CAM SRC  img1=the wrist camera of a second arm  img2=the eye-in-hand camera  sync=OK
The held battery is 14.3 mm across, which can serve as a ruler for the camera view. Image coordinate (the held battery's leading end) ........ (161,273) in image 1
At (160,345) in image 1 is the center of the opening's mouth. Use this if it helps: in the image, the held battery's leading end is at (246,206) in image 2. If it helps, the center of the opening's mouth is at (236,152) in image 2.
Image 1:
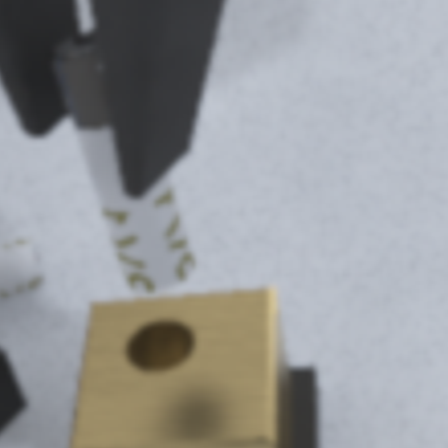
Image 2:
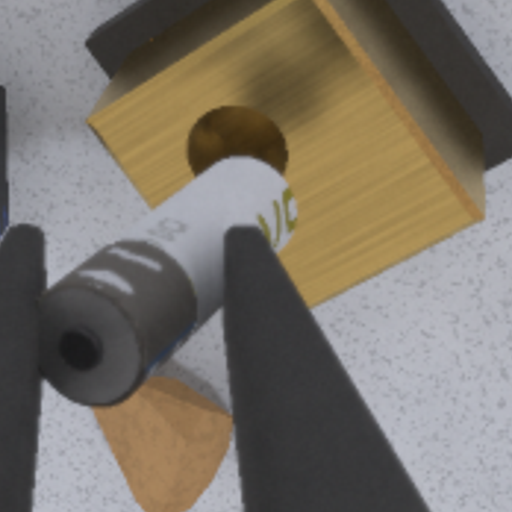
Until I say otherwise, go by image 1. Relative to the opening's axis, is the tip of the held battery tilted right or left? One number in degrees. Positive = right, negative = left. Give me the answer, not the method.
+3.6

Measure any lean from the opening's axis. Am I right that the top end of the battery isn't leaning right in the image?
Yes

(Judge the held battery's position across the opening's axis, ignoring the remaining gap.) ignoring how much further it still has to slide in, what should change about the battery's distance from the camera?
make it farther

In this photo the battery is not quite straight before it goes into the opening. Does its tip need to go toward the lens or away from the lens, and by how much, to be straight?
Away from the lens, 13.1°

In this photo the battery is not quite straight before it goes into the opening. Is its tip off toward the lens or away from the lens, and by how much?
Toward the lens, 13.1°
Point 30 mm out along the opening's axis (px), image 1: (132,240)
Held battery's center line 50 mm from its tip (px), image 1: (88,40)
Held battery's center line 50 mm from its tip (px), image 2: (83,346)
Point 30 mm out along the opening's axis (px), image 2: (204,239)
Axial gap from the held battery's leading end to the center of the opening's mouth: 22.0 mm
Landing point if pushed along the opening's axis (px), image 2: (266,145)
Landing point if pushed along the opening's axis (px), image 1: (180,349)
